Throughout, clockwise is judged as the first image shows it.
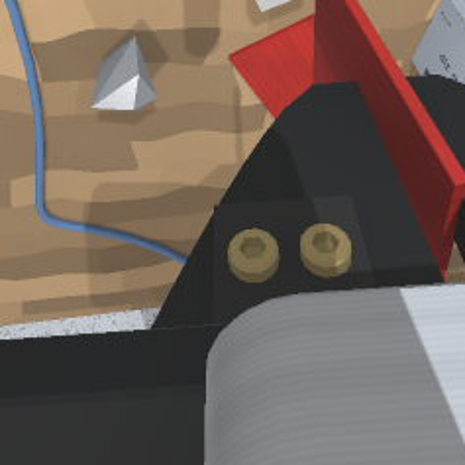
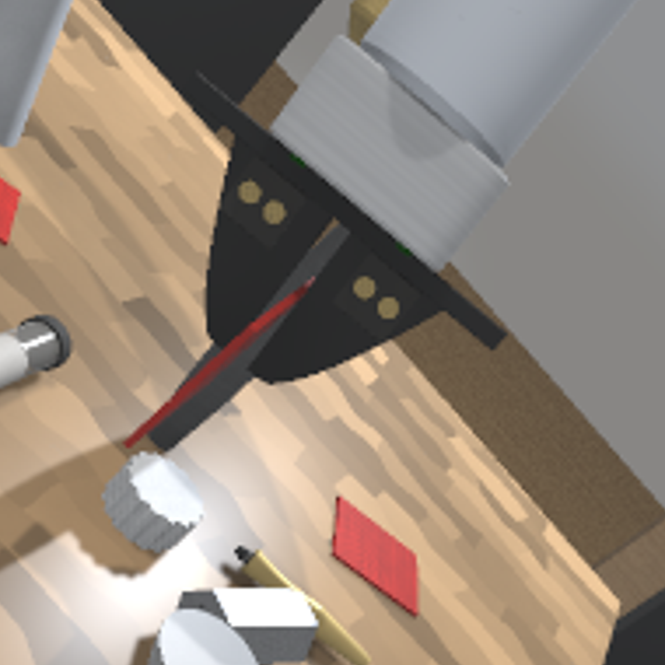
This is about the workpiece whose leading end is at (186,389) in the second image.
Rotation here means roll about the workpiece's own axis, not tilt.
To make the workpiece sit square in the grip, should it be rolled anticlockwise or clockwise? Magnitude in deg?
11° clockwise
